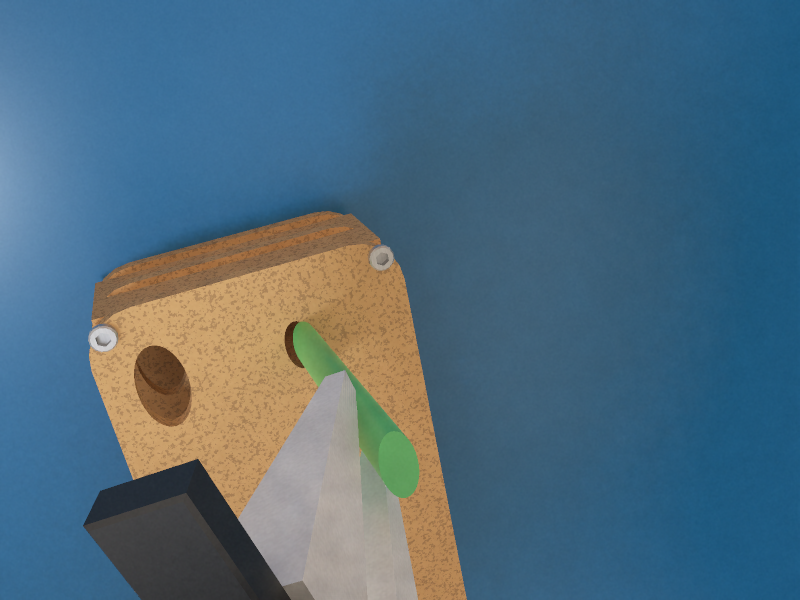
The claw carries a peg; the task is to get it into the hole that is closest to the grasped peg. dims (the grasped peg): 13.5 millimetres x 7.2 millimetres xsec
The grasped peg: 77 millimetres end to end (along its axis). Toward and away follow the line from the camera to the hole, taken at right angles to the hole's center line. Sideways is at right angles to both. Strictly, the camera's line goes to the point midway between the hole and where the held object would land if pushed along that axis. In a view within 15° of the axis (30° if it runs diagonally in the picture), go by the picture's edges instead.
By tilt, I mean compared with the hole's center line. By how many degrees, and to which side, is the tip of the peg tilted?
3° to the left
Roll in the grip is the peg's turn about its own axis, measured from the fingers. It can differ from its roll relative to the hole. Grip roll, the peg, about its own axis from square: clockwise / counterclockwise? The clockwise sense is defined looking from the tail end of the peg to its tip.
clockwise
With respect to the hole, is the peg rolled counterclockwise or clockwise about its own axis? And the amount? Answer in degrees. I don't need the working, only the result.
counterclockwise, 1 degree
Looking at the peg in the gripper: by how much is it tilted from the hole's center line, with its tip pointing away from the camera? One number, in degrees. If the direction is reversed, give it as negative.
5
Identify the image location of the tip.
(307, 344)
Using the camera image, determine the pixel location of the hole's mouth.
(299, 344)
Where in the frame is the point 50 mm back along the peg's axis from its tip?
(357, 410)
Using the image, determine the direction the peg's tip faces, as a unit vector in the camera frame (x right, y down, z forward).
[-0.32, -0.22, 0.92]
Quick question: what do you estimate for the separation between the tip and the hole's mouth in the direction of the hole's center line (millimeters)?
0.8 mm
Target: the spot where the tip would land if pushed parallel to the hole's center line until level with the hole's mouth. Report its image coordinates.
(306, 343)
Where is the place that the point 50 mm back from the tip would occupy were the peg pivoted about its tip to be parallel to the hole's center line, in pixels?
(356, 433)
